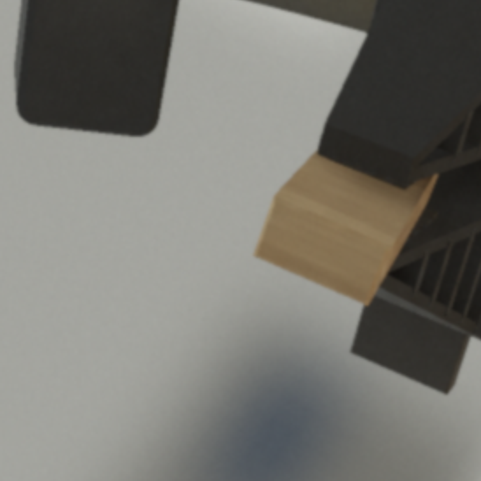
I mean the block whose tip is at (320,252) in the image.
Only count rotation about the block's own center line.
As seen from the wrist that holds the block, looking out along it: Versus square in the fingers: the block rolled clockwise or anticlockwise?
Anticlockwise
